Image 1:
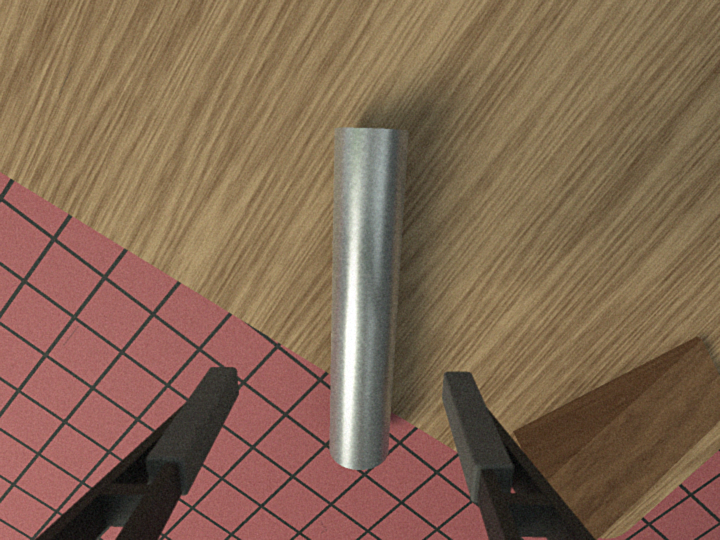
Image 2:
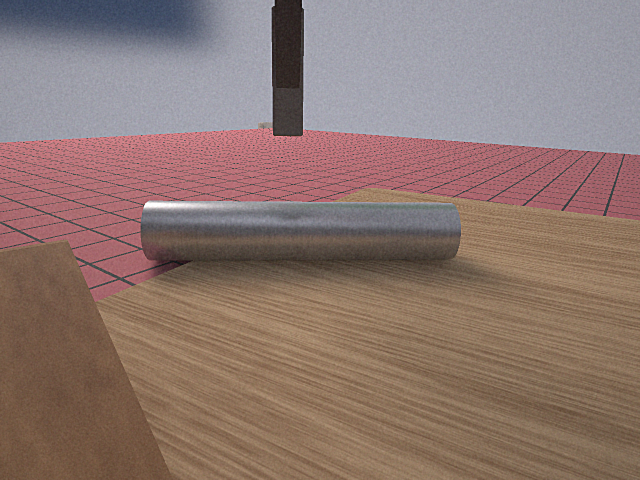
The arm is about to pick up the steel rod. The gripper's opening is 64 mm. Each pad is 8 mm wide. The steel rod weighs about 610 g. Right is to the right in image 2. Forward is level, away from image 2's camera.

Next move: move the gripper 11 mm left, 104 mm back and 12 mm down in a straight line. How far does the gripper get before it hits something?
All the way
